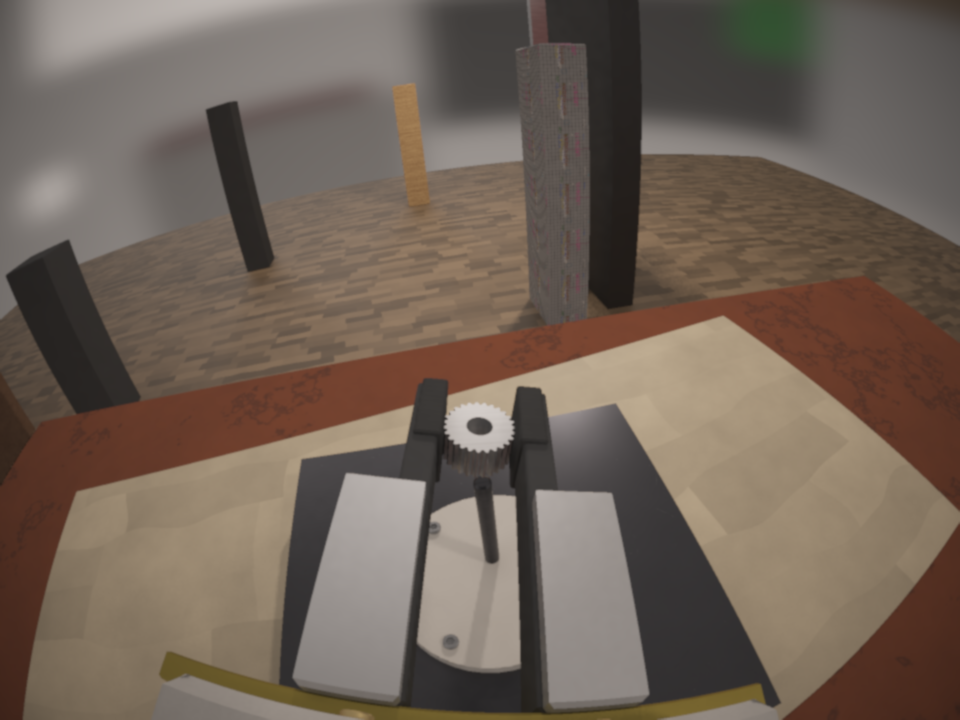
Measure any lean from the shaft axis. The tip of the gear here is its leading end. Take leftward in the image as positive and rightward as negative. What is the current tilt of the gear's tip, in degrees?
10°

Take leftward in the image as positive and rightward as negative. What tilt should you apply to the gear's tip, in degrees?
-10°

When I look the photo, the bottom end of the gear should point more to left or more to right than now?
right

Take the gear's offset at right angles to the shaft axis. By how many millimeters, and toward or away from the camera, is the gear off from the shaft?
8.4 mm toward the camera.

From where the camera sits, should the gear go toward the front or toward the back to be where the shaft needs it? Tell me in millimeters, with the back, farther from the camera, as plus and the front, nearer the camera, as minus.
+8.4 mm
